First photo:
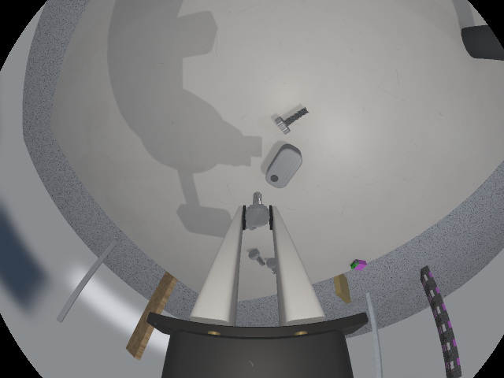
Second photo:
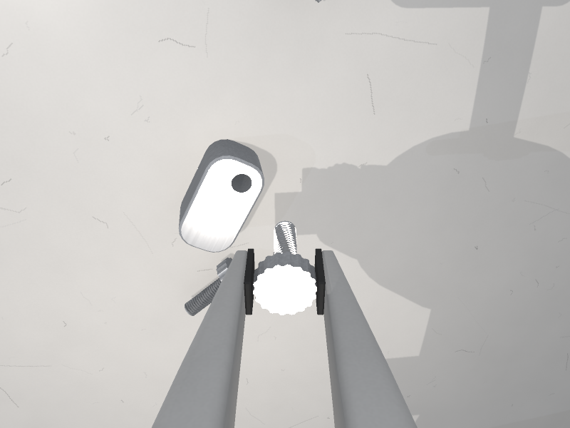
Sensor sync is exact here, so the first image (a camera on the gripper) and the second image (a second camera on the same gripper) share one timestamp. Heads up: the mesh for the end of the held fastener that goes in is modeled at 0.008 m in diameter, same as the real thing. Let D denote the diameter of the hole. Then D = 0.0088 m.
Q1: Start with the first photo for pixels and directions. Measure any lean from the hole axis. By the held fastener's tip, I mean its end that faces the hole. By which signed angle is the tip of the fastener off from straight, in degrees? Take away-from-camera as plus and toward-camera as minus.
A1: +2°
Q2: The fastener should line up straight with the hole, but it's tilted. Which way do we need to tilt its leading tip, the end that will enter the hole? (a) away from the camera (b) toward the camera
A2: b
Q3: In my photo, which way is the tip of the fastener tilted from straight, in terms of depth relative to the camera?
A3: Away from the camera
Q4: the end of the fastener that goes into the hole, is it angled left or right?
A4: left
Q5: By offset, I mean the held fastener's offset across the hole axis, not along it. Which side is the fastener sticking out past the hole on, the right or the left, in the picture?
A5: left
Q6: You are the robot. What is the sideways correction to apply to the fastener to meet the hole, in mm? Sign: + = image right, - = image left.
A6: +12.5 mm
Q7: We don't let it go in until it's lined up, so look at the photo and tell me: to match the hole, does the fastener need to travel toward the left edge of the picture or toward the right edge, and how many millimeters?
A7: Toward the right edge, 12.5 mm
